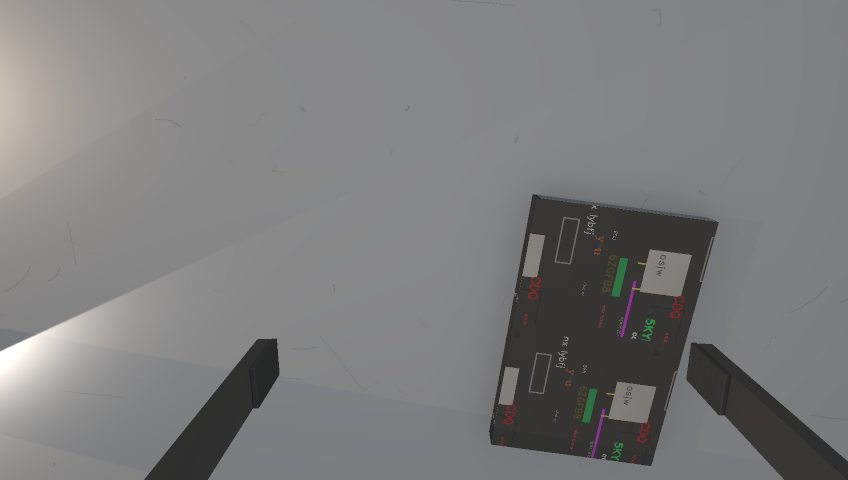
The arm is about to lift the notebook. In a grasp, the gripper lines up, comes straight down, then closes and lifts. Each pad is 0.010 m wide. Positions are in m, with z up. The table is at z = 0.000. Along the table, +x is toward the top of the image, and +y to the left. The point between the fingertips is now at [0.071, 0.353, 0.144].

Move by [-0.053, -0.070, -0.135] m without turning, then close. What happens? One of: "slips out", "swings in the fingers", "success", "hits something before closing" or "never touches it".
success

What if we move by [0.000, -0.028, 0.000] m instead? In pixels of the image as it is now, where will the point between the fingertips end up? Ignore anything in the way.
[593, 360]

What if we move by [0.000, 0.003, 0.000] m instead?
[469, 358]

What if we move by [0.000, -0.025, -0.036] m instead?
[549, 306]

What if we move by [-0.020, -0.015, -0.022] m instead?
[523, 384]
